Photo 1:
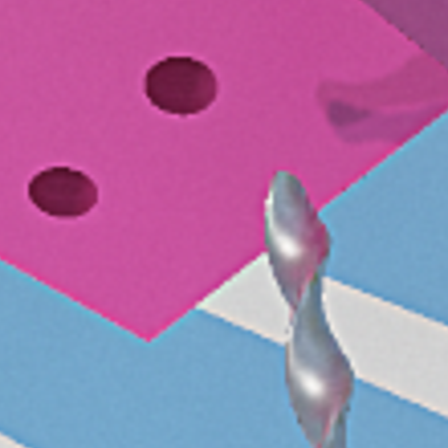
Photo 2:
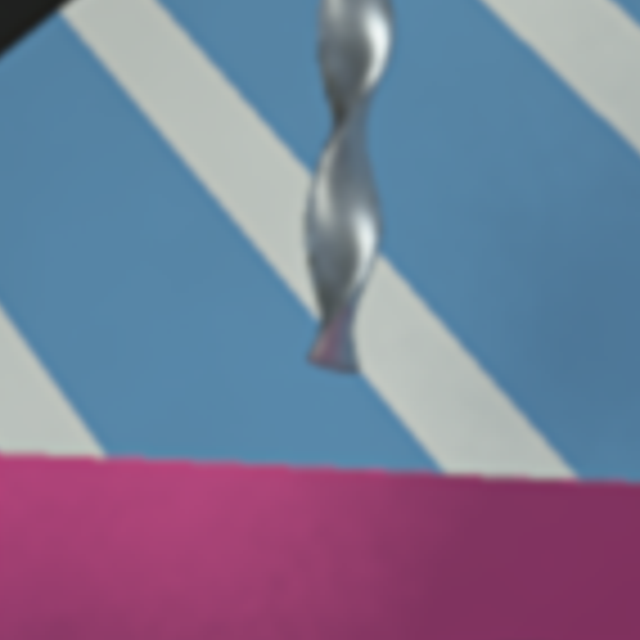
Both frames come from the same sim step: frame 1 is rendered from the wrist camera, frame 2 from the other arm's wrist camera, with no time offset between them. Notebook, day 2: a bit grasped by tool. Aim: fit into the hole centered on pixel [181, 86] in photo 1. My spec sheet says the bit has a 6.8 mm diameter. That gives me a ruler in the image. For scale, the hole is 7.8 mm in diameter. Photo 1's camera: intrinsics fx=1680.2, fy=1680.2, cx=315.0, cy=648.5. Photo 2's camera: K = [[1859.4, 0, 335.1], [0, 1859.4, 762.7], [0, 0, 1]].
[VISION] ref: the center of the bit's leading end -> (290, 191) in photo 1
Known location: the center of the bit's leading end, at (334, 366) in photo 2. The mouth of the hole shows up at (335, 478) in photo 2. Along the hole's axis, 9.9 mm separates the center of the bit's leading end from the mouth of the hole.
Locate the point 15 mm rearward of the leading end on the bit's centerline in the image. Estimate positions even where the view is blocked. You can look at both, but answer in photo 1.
(308, 306)

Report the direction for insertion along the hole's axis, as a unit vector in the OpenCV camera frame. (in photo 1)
[-0.03, -0.87, 0.50]

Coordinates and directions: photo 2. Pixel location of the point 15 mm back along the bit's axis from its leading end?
(345, 192)

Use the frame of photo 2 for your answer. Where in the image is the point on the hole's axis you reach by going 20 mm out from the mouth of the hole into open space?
(350, 221)

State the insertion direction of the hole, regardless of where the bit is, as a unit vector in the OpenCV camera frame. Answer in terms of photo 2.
[-0.06, 0.99, 0.12]

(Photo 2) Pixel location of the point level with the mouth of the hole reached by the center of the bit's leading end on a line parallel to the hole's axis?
(327, 482)

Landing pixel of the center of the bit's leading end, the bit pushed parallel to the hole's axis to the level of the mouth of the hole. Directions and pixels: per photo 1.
(288, 124)

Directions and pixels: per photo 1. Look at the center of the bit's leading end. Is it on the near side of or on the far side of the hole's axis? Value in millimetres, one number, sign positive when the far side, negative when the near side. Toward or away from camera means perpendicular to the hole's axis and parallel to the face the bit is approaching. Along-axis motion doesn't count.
+5

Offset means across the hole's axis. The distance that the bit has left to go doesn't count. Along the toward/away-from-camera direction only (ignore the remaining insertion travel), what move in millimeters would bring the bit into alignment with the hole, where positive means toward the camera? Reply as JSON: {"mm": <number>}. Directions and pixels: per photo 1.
{"mm": 5}

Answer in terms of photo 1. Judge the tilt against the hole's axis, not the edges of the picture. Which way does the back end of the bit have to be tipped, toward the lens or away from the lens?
Toward the lens

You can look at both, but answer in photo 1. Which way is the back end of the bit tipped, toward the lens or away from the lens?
Away from the lens

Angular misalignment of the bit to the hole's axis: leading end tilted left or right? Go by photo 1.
Left

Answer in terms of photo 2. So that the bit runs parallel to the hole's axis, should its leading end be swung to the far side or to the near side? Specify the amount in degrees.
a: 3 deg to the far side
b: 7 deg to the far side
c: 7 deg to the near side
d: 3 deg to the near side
b

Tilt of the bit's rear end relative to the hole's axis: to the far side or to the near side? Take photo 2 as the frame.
Far side
